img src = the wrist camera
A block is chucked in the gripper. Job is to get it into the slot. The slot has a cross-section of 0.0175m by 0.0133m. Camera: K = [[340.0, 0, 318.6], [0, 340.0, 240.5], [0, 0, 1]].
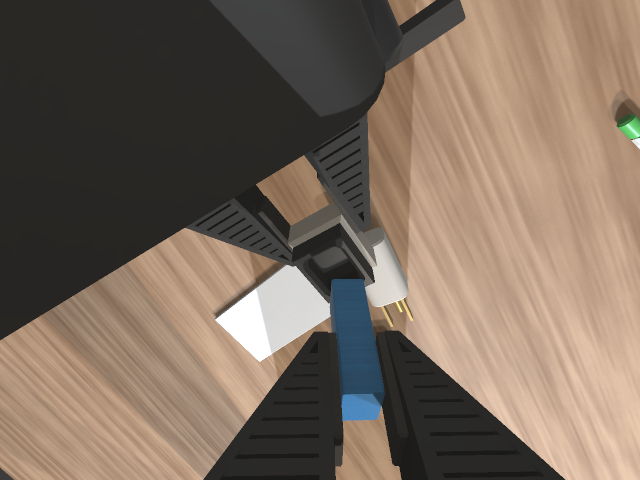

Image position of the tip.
(346, 294)

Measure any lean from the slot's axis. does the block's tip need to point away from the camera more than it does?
yes

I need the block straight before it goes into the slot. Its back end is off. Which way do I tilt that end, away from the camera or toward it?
Toward the camera.

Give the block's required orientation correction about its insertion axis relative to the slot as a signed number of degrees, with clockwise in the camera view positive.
-34.3°

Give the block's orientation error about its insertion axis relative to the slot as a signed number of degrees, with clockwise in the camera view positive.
34.3°

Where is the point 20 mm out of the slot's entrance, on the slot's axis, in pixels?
(336, 316)

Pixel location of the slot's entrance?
(334, 272)

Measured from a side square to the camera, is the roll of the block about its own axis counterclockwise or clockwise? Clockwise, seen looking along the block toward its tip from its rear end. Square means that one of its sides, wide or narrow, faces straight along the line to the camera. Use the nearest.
Clockwise

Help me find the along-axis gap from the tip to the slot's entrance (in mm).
11.6

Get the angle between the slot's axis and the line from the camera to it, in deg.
40.0

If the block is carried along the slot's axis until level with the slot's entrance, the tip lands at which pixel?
(344, 270)

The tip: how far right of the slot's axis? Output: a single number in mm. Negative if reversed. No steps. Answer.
+3.4

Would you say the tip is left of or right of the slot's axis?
Right

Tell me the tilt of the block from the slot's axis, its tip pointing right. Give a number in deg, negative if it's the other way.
-2.3

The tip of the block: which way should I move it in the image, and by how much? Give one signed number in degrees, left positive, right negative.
-2.3°

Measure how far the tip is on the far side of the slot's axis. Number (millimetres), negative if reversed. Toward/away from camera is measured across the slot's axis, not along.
-0.8

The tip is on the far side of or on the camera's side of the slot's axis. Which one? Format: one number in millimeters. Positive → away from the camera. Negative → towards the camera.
-0.8

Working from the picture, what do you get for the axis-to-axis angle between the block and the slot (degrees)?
5.6
